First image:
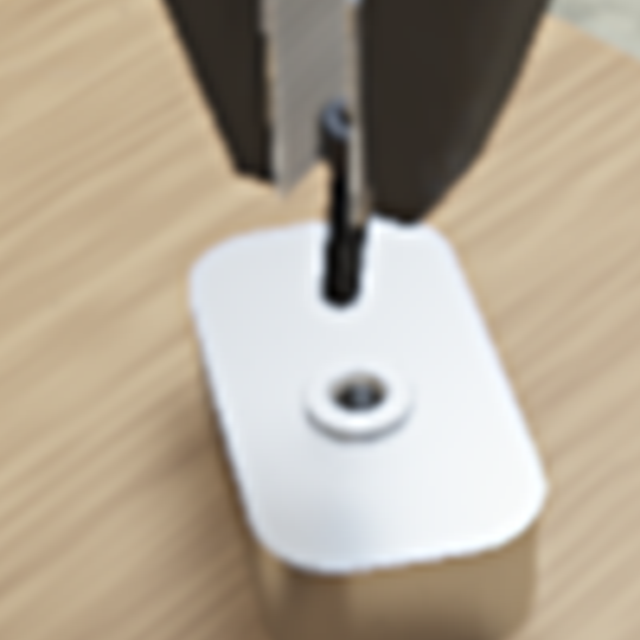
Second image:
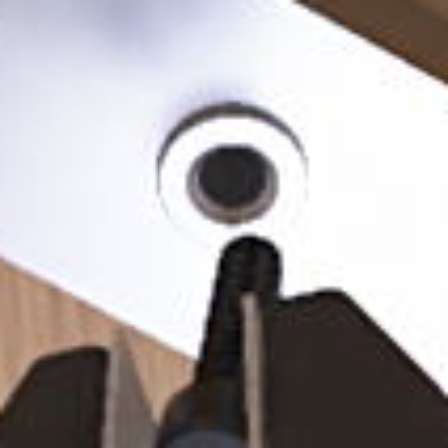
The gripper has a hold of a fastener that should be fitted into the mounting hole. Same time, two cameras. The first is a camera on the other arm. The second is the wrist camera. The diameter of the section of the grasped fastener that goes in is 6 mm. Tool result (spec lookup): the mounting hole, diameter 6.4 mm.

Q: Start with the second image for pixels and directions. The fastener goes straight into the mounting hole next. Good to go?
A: Not yet. Swing the fastener's rear end 7° right and 2° closer to the camera, pivoting on its tip. Shift the fastener 1.4 mm left and 1.2 mm farther from the camera. Then push it straight in.
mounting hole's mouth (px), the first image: (358, 392)
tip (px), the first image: (339, 297)
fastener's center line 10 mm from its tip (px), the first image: (346, 237)
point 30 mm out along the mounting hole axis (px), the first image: (351, 209)
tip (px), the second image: (251, 260)
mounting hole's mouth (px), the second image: (232, 184)
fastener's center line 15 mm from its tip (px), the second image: (233, 363)
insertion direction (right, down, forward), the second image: [0.06, -0.39, 0.92]
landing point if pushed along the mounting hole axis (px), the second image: (247, 172)
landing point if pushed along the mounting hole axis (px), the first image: (344, 392)
